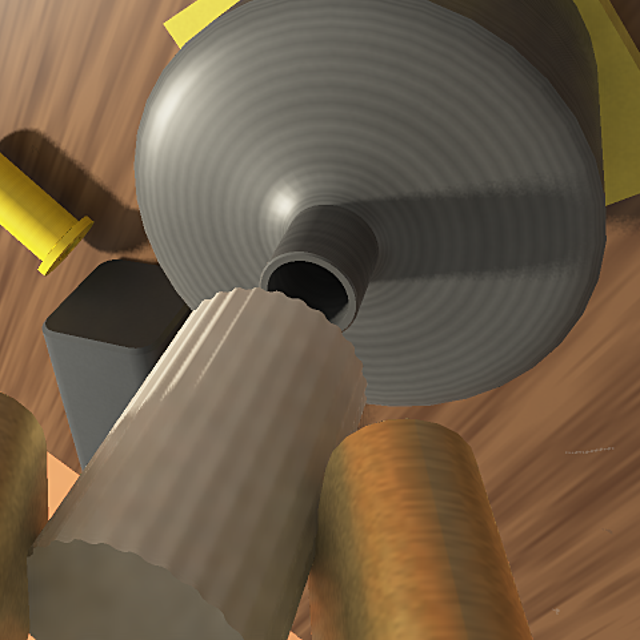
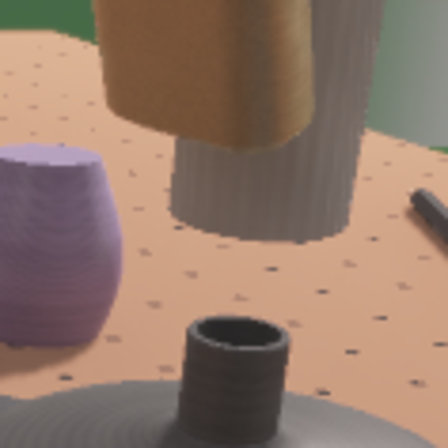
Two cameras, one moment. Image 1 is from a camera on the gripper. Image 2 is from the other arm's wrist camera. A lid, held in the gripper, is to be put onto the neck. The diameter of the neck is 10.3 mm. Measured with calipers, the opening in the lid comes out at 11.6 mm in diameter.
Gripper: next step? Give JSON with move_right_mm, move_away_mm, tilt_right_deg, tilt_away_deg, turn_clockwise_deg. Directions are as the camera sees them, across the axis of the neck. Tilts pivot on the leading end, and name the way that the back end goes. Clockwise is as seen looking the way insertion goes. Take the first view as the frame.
{"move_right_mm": 0.1, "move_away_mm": 0.3, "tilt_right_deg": 0, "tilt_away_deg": 0, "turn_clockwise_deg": 0}
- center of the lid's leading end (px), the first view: (270, 369)
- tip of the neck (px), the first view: (307, 296)
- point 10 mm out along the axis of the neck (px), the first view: (276, 360)
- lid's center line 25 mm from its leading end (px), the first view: (142, 626)
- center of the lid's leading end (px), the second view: (257, 215)
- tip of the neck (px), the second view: (239, 331)
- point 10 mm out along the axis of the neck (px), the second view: (252, 232)
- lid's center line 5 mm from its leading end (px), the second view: (264, 163)
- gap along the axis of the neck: 12 mm
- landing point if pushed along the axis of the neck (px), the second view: (241, 332)
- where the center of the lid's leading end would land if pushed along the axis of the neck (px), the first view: (307, 294)
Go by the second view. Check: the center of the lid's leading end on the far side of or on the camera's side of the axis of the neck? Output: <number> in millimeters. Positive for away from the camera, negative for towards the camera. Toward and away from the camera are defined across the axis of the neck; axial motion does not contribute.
0
